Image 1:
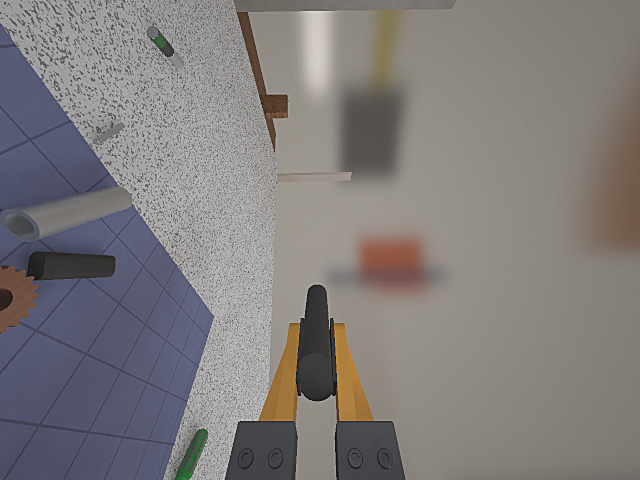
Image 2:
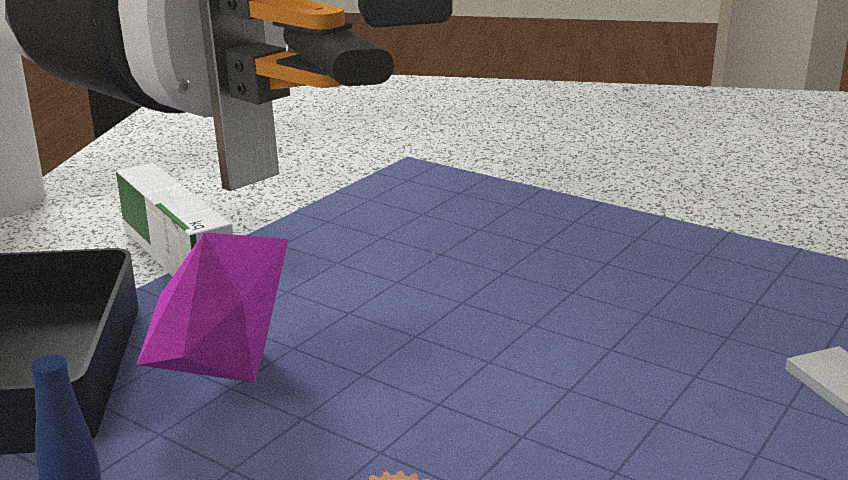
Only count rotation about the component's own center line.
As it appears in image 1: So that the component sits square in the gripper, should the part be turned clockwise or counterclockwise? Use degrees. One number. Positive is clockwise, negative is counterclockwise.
4.7

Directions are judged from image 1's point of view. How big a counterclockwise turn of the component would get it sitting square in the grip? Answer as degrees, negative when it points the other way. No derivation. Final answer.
-4.7

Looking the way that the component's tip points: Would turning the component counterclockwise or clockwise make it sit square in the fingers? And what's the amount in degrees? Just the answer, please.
Clockwise, 4.7°

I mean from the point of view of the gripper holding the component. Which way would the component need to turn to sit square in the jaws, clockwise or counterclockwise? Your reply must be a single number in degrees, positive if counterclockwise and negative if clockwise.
-4.7

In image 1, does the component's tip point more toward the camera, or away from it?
Away
